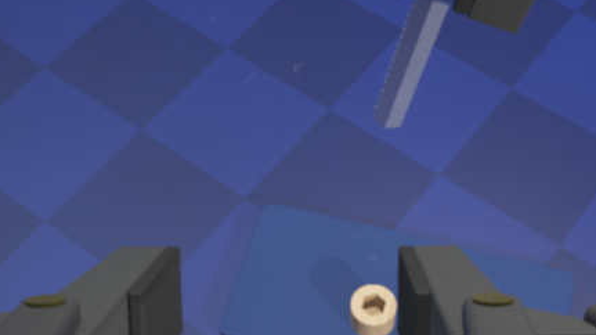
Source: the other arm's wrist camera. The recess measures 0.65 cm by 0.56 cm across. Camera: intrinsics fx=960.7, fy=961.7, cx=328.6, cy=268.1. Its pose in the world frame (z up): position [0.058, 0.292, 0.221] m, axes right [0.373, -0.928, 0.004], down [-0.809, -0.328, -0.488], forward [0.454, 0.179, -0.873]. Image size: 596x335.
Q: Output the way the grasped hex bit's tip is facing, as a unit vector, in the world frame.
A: [-0.05, 0.17, -0.98]

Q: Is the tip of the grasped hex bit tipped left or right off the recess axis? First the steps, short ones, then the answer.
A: Tip at [387, 117]
20 mm back along its center line: [416, 42]
If it were straight, that would be at [394, 39]
The difference has a component of 21.5 px right
At about 6.19 px/mm, that's 21.5 / 6.19 = 3.5 mm
Its tail end leans asin(3.5 / 20) = 10° that way, so its tip points left
=> left

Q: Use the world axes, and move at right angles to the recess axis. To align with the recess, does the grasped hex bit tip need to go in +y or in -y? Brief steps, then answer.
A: Move right ≈ 0.7 mm, along [0.27, -0.96, 0.00]
Move away from the camera ≈ -1.4 mm, along [0.96, 0.27, 0.00]
y: 0.7 × -0.96 + -1.4 × 0.27 = -1.0 mm
=> -y

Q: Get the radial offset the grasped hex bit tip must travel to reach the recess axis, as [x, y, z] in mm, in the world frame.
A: [-1.1, -1.1, 0.0]

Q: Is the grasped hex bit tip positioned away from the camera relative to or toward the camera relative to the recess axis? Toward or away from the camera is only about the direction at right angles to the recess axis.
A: away

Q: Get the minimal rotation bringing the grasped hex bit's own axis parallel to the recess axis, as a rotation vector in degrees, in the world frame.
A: [-10, -3, 0]
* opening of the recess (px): [373, 304]
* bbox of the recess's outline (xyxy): [361, 293, 385, 315]
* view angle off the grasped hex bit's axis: 40°
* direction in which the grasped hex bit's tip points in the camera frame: [-0.18, 0.47, 0.87]
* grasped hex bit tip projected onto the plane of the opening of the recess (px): [371, 299]
